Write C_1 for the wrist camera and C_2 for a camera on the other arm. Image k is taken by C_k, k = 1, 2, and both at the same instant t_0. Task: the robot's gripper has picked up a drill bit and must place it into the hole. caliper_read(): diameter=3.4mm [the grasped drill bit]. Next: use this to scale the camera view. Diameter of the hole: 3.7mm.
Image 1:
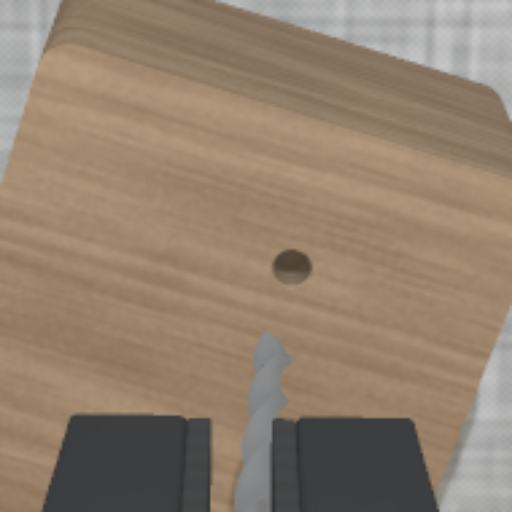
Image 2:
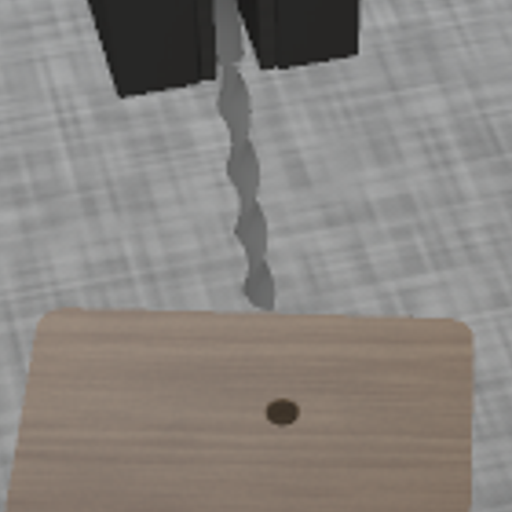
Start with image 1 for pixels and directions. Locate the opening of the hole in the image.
(291, 269)
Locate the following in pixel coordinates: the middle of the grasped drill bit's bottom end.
(274, 348)
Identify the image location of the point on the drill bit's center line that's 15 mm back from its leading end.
(266, 420)
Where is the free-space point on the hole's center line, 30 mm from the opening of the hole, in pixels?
(299, 407)
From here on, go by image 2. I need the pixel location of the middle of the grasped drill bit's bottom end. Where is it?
(260, 302)
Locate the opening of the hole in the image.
(282, 412)
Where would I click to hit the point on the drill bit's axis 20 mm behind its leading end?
(241, 163)
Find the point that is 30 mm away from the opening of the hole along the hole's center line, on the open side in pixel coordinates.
(274, 219)
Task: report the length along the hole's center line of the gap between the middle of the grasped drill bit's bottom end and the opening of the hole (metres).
0.0182
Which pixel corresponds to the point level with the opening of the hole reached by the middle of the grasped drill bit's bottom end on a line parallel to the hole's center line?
(266, 415)
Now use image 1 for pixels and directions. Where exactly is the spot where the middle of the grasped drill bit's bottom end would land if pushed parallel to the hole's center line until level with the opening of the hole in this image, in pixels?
(272, 269)
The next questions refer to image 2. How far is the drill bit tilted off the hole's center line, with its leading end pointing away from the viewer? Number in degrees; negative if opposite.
-1
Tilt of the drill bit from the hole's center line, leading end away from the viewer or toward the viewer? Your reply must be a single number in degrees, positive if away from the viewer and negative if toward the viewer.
-1
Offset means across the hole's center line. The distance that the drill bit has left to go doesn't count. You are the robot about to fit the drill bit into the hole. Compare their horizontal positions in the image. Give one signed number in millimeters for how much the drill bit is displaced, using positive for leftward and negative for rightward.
+1.8 mm
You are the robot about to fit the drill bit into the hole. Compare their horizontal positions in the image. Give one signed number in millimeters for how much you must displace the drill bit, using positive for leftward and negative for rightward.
-1.8 mm
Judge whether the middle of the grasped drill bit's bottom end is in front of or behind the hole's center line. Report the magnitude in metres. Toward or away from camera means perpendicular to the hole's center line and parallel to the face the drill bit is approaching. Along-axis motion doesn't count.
0.0005 m in front
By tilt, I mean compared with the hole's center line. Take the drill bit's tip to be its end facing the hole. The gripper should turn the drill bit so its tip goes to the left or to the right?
So the tip goes to the left.
